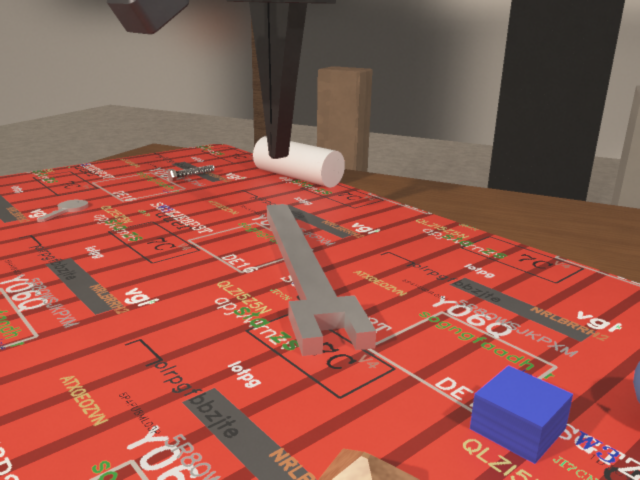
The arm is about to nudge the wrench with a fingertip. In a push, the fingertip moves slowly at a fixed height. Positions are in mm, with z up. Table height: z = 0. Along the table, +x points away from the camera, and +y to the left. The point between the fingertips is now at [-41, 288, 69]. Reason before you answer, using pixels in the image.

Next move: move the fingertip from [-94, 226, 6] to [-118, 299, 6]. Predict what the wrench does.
Center of mass: [303, 266]
Path: [355, 254] to [257, 265]
Looking along the push, its line passes 10 mm right of the center of mass.
Pushing on the right turns it counterclockwise.
Answer: It slides, and turns counterclockwise by about 25° (seen from above).
